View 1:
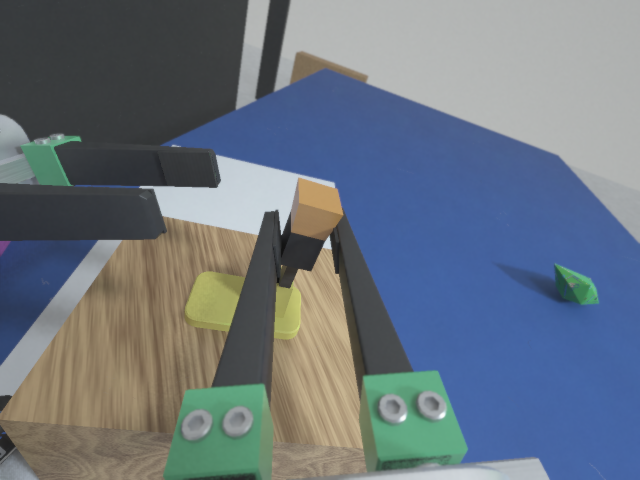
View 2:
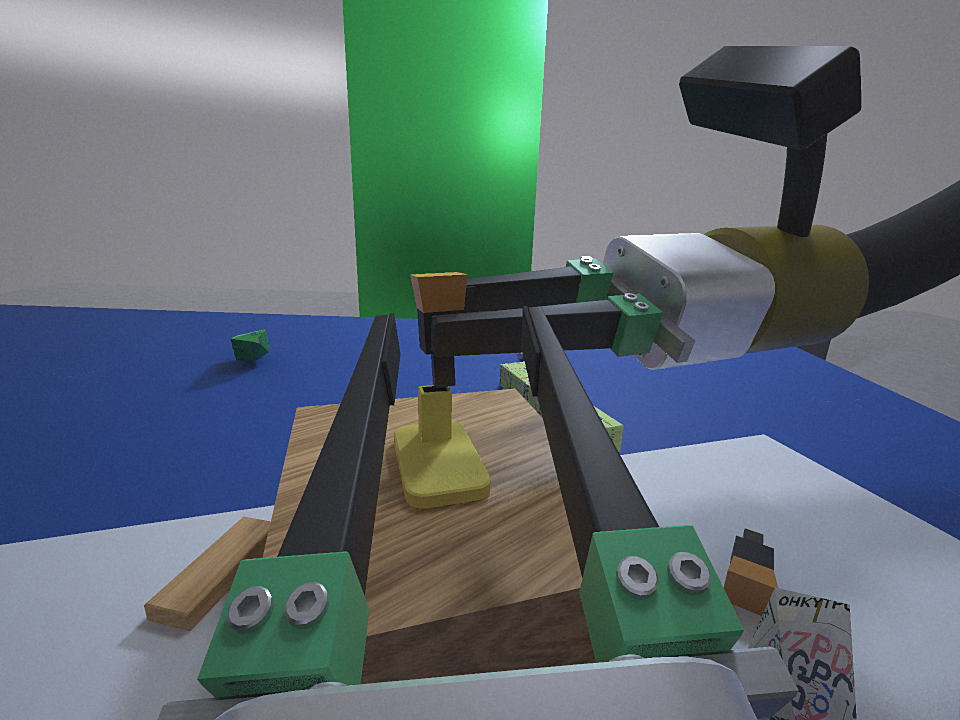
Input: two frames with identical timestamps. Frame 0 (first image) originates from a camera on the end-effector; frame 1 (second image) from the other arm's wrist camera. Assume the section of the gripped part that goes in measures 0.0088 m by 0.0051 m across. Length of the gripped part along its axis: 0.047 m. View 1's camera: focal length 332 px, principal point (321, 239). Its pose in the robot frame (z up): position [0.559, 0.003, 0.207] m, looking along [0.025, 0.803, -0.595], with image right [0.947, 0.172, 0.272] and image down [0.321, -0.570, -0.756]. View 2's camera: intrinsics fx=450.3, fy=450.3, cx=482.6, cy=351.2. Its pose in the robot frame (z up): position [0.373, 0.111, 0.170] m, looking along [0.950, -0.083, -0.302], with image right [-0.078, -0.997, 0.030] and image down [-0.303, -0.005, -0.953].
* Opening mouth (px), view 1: (284, 276)
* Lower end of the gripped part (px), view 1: (284, 280)
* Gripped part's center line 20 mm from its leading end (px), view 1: (297, 248)
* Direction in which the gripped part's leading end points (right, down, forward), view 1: [-0.35, 0.76, 0.55]
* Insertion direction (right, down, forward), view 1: [-0.27, 0.76, 0.59]
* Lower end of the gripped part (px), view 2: (444, 385)
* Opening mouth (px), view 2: (434, 388)
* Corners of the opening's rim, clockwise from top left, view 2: (421, 387), (444, 385), (447, 390), (424, 392)
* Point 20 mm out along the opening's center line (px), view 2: (434, 343)
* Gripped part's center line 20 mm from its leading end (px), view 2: (441, 339)
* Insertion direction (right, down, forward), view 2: [-0.03, 0.95, 0.30]
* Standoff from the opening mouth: 1 mm
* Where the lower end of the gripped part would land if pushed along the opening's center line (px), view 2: (444, 387)
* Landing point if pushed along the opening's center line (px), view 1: (283, 282)

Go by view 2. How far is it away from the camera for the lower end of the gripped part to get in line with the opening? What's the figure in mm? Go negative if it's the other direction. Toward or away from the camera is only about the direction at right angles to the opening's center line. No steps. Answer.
-1

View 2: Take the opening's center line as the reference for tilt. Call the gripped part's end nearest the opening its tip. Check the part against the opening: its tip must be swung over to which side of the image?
Left

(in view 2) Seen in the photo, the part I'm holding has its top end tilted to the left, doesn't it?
Yes

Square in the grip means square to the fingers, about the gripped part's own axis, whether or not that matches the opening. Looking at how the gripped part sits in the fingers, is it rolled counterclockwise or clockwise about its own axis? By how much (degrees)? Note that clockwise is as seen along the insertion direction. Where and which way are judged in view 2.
Clockwise, 0.1°

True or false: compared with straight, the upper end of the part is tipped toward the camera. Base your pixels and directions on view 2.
False

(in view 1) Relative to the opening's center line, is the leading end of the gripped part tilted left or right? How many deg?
Left, 4.3°

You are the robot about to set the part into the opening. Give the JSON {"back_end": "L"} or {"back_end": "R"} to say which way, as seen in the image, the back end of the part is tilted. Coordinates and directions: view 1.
{"back_end": "R"}

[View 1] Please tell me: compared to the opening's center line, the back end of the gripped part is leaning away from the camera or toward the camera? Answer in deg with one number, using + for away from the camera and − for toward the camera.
2.9

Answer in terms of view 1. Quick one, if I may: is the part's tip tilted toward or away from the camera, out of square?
Toward
